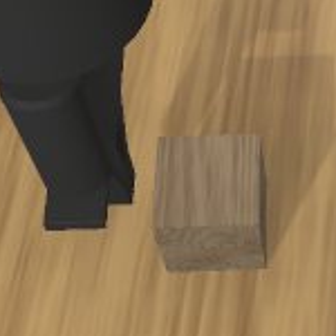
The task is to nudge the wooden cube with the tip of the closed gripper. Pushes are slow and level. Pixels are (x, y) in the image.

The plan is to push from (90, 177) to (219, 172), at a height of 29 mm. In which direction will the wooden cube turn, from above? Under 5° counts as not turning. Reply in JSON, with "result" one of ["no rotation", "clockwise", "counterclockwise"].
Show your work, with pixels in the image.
In the image, it goes mostly right.
The center of mass is at (212, 204). Projected to the push's height, it's at (210, 196).
The push's line passes above the center of mass.
Pushing right, above the center of mass, turns it clockwise.
Answer: {"result": "clockwise"}
